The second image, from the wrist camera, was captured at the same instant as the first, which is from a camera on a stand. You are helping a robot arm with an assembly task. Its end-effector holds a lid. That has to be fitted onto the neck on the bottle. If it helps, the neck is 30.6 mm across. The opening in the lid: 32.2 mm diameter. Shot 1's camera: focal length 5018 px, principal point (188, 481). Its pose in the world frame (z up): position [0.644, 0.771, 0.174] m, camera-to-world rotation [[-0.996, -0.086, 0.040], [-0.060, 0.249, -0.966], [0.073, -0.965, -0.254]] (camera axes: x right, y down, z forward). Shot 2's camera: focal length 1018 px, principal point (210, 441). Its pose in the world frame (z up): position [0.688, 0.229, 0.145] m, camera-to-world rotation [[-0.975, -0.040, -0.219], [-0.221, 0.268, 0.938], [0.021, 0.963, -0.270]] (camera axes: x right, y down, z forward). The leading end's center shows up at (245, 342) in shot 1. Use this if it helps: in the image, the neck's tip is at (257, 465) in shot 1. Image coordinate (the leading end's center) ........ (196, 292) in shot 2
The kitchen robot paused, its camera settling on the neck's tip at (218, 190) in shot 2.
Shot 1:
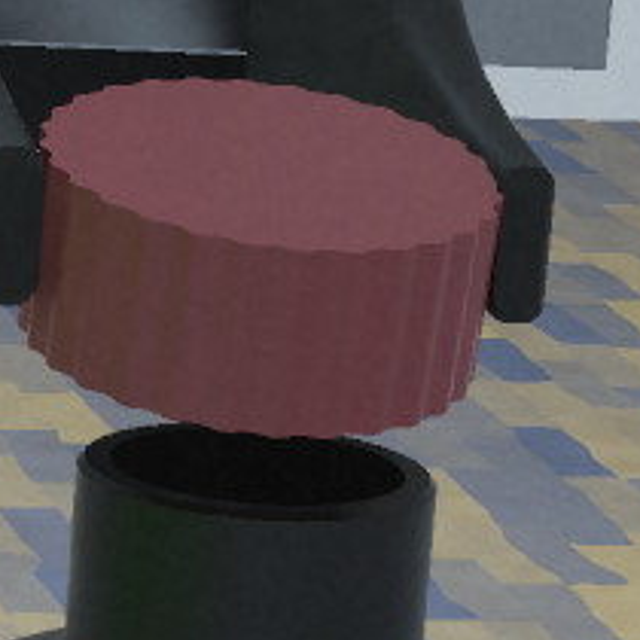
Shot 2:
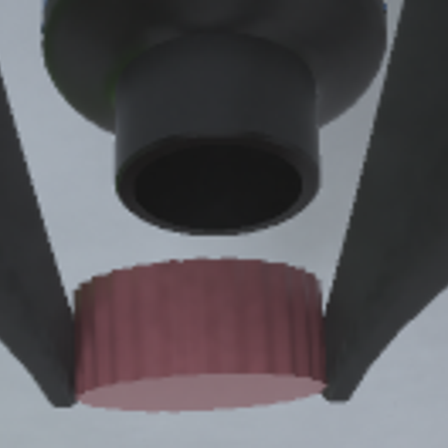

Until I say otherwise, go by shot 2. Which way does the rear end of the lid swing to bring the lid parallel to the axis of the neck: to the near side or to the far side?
near side

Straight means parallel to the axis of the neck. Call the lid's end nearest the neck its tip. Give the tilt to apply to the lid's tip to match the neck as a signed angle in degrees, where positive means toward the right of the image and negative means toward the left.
+2°

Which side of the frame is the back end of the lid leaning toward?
Right

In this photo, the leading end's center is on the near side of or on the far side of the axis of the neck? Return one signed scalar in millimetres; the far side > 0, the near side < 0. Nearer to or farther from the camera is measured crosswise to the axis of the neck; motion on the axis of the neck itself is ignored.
8.4

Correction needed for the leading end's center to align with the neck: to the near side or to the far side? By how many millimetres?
8.4 mm to the near side
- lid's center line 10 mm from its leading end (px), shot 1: (262, 229)
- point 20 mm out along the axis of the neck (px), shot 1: (275, 234)
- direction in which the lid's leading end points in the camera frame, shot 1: [-0.13, 0.90, 0.41]
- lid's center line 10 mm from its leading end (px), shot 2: (200, 356)
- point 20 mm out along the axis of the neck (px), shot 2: (221, 315)
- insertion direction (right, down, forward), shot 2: [-0.02, -0.96, 0.27]
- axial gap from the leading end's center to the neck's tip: 12.7 mm
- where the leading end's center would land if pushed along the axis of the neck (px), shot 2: (195, 218)
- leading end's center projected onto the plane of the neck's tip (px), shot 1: (234, 490)

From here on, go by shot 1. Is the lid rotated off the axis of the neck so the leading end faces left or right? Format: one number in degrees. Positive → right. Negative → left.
-4

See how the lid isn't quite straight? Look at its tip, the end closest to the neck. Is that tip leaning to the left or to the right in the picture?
Left

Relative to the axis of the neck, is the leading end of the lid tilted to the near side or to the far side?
far side

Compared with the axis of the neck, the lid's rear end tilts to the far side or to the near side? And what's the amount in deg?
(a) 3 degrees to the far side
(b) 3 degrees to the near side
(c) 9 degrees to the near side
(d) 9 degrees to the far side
c
